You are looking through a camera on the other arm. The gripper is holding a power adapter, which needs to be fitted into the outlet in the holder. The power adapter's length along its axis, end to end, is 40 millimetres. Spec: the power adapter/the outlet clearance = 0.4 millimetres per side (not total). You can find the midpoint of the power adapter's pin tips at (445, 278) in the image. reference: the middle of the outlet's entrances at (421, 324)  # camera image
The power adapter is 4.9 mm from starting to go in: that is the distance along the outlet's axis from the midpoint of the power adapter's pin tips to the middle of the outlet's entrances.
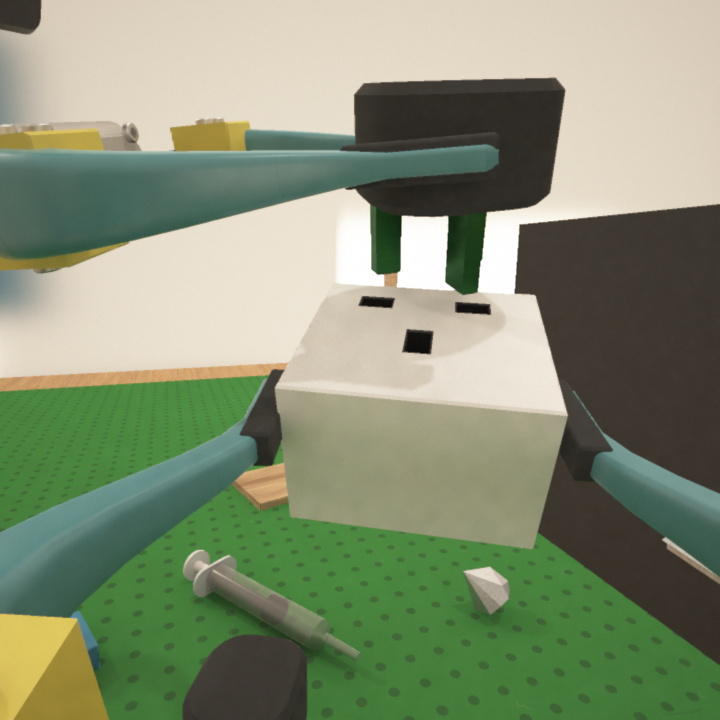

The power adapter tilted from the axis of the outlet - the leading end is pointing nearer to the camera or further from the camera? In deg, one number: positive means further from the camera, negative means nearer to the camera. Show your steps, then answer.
Leading end at (445, 278)
30 mm back along its center line: (453, 136)
If it were straight, that would be at (456, 138)
The difference has a component of 1.6 px further from the camera
At about 0.79 px/mm, that's 1.6 / 0.79 = 2.0 mm
Its back end leans asin(2.0 / 30) = 4° that way, so its leading end points nearer to the camera
Final answer: -4

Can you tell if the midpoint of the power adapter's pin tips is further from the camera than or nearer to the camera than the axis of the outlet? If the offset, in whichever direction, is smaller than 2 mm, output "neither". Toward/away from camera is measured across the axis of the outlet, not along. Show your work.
Leading end at (445, 278), outlet at (421, 324)
Gap along the axis ≈ 4.9 mm
Pushed straight in, it lands at (443, 298)
Its miss has a component of 27.2 px further from the camera
Scale that way ≈ 1.97 px/mm
Offset = 27.2 / 1.97 = 13.8 mm
Final answer: further

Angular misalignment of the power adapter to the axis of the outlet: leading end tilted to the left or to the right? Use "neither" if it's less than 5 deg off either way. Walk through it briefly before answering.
Leading end at (445, 278)
30 mm back along its center line: (453, 136)
If it were straight, that would be at (456, 138)
The difference has a component of 3.4 px to the left
At about 5.03 px/mm, that's 3.4 / 5.03 = 0.7 mm
Its back end leans asin(0.7 / 30) = 1° that way, so its leading end points to the right
Final answer: neither

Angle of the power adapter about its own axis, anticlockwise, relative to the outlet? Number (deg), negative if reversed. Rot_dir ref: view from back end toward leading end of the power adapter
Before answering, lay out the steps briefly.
Across its leading end, its midline runs from (387, 286) to (498, 271)
Matched to the outlet, that would run from (384, 276) to (508, 280)
So it's rolled about 29° anticlockwise
Final answer: 29

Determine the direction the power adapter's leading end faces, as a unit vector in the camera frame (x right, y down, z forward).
[0.02, 0.88, 0.48]

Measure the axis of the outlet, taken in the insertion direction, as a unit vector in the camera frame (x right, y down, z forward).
[0.01, 0.84, 0.54]
